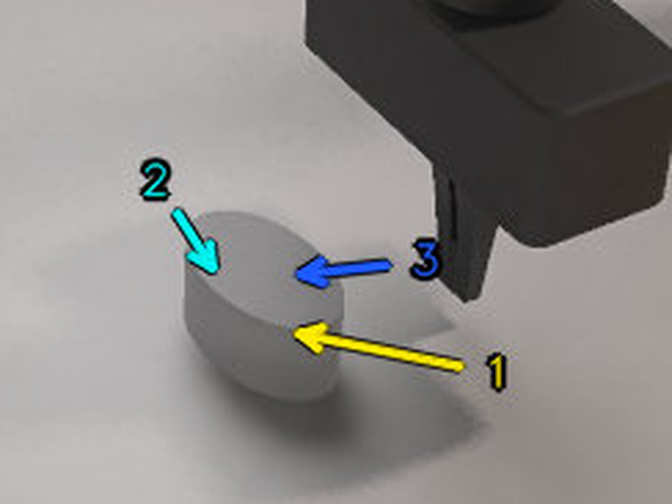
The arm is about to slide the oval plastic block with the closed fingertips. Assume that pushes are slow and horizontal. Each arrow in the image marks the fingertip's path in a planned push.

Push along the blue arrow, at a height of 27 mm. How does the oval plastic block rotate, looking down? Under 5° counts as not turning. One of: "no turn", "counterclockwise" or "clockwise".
no turn
